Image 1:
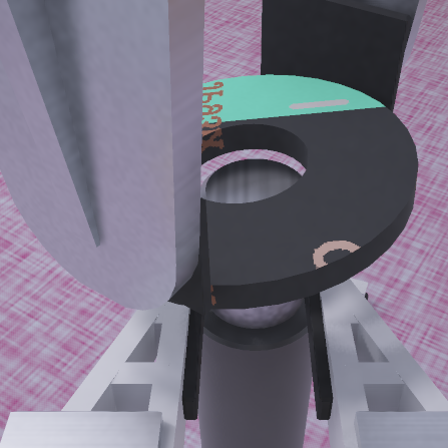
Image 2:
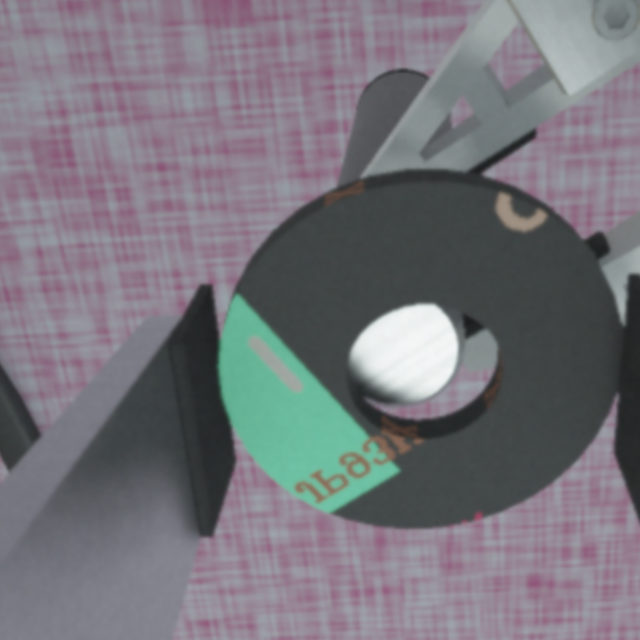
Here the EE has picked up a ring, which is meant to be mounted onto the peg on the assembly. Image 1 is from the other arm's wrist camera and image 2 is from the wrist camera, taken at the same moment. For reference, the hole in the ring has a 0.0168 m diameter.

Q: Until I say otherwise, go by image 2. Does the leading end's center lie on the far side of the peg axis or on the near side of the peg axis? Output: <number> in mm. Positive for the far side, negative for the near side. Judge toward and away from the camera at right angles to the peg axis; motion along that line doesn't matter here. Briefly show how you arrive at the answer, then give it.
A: Image 2: leading end at (422, 356), peg at (394, 350)
Image 1: leading end at (246, 186), peg at (256, 188)
Let g be the gap along the axis, d the offset away from image 2's camera, and s the offset to the right in image 2
s ≈ 3.1 mm
In image 2 it looks 0.5 mm out along the axis: 0.43 g + 0.9 d - 0.03 s = 0.5
In image 1 it looks 0.2 mm out along the axis: 0.79 g + 0.35 d - 0.51 s = 0.2
Solving: g = 2.5 mm, d = -0.5 mm
Answer: -0.5

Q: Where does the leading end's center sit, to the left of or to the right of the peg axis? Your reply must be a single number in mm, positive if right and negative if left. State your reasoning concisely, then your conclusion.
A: Leading end at (422, 356), peg at (394, 350)
Gap along the axis ≈ 2.5 mm
Pushed straight on, it lands at (422, 346)
Its miss has a component of 27.2 px right
Scale that way ≈ 8.84 px/mm
Offset = 27.2 / 8.84 = 3.1 mm
Answer: +3.1

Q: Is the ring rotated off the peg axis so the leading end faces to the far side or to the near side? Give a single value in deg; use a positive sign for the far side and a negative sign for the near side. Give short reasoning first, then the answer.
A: Leading end at (422, 356)
10 mm back along its center line: (429, 406)
If it were straight, that would be at (423, 398)
The difference has a component of 7.6 px to the far side
At about 8.68 px/mm, that's 7.6 / 8.68 = 0.9 mm
Its tail end leans asin(0.9 / 10) = 5° that way, so its leading end points to the near side
Answer: -5

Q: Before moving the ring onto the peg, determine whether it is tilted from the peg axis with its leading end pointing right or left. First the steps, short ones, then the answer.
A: Leading end at (422, 356)
10 mm back along its center line: (429, 406)
If it were straight, that would be at (423, 398)
The difference has a component of 6.4 px right
At about 9.86 px/mm, that's 6.4 / 9.86 = 0.6 mm
Its tail end leans asin(0.6 / 10) = 3° that way, so its leading end points left
Answer: Left
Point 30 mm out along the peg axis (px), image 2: (389, 501)
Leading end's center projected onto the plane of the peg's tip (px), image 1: (246, 201)
